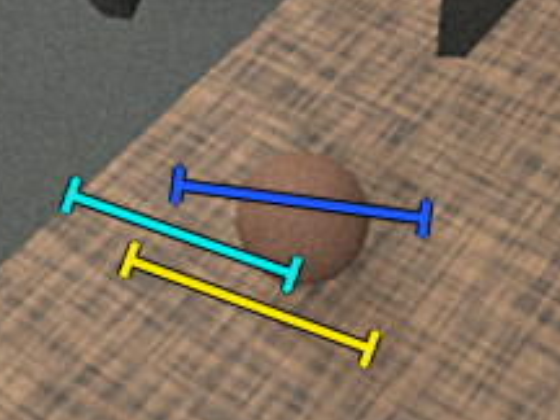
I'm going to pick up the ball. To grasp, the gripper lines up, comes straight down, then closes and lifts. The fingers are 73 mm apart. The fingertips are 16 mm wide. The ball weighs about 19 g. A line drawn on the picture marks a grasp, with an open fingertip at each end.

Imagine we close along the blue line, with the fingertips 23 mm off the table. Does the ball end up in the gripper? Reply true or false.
true
